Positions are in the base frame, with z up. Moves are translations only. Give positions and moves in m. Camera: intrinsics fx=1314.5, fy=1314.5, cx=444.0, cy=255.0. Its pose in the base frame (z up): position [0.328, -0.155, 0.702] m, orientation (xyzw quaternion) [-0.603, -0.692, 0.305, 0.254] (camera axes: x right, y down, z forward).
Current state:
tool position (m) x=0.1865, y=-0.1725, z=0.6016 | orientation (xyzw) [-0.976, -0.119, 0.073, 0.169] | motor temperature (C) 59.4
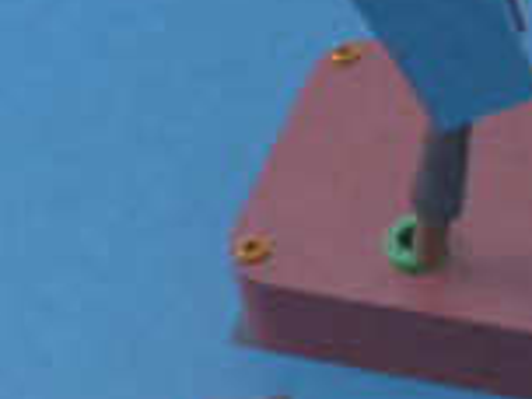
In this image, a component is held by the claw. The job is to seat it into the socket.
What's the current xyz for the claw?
x=0.1865, y=-0.1725, z=0.6016
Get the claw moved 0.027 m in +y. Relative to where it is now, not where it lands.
x=0.0000, y=0.0270, z=0.0000
